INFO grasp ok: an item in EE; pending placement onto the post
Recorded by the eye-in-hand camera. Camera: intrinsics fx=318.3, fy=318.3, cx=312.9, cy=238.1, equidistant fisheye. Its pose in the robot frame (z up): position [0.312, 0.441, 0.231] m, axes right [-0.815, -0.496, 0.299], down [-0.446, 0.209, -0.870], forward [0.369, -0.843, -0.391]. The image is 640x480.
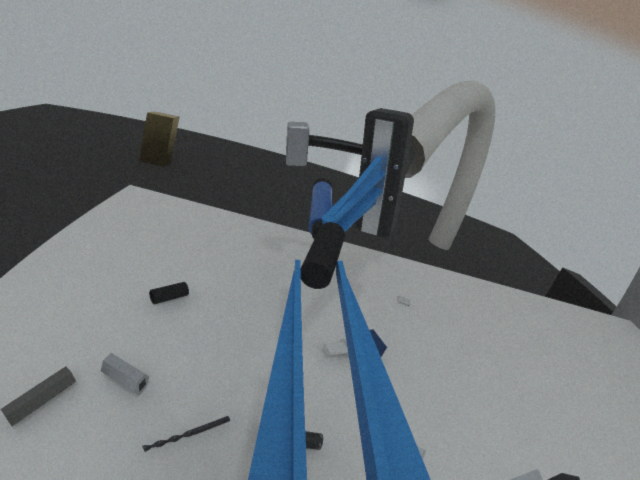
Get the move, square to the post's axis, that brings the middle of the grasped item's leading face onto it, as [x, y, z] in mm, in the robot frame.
[3.7, 0.2, -13.3]
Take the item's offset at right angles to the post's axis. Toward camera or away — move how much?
11.8 mm away from the camera.
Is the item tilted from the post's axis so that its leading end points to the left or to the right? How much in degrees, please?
right, 12 deg
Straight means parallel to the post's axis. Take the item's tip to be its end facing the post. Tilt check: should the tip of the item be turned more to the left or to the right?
left
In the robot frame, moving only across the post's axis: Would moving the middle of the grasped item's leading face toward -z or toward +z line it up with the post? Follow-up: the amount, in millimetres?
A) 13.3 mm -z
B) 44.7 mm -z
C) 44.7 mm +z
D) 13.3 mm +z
A
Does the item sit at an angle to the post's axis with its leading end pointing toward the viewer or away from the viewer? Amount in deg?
0 deg
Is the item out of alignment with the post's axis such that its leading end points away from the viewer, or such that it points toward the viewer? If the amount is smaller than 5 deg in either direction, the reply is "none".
none
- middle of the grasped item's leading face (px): [331, 233]
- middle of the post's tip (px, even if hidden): [320, 239]
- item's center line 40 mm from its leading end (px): [316, 273]
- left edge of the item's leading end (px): [318, 232]
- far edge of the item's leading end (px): [331, 245]
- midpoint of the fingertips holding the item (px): [318, 263]
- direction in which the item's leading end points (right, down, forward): [0.24, -0.50, 0.83]
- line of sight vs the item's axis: 32 deg
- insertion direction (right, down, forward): [0.04, -0.52, 0.86]
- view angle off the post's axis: 31 deg
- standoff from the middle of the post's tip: 13.0 mm
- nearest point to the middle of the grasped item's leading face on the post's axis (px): [319, 250]
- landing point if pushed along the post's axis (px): [331, 223]
